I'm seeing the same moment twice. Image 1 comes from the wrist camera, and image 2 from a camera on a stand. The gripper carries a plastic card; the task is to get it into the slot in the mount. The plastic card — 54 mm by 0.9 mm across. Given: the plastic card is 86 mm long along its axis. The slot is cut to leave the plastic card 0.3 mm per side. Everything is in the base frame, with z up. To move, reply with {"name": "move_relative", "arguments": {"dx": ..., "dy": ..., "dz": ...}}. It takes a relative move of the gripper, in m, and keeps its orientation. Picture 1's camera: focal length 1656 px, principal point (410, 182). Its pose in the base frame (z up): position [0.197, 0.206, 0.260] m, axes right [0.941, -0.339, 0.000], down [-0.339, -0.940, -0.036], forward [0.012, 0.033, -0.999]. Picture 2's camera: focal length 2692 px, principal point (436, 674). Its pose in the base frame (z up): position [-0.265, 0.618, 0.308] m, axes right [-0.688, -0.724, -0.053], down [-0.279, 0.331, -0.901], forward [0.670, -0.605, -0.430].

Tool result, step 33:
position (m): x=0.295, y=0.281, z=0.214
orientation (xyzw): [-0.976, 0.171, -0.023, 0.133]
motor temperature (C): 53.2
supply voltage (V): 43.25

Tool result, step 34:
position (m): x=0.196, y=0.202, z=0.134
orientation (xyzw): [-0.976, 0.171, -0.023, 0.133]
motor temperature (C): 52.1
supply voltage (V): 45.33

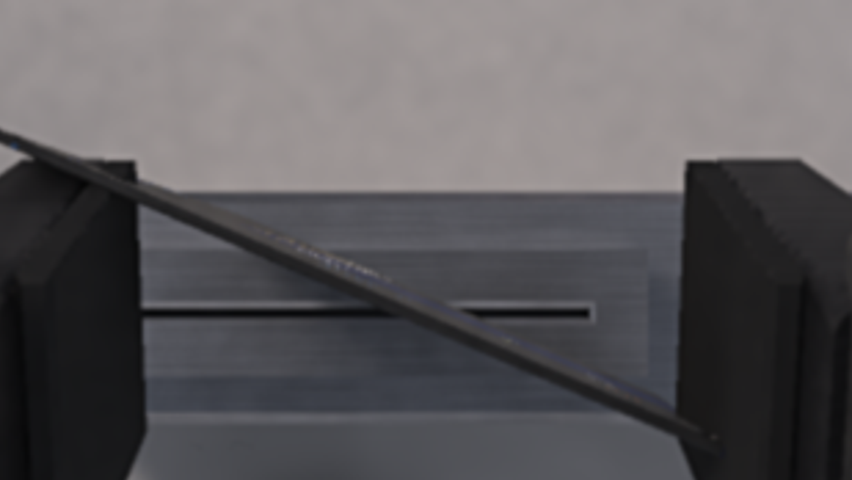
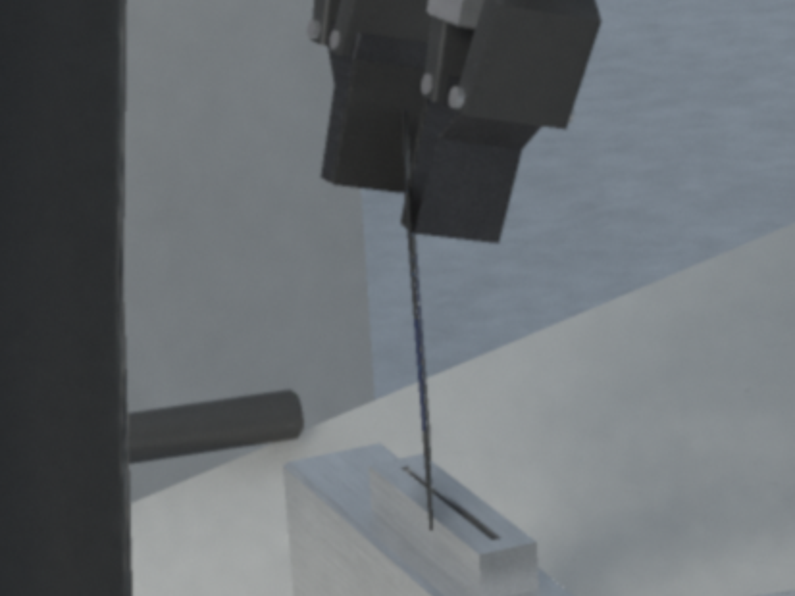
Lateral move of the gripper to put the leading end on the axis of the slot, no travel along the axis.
{"name": "move_relative", "arguments": {"dx": -0.009, "dy": 0.002, "dz": 0.000}}
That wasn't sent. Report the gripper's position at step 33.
x=0.295, y=0.281, z=0.214
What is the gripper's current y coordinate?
0.202
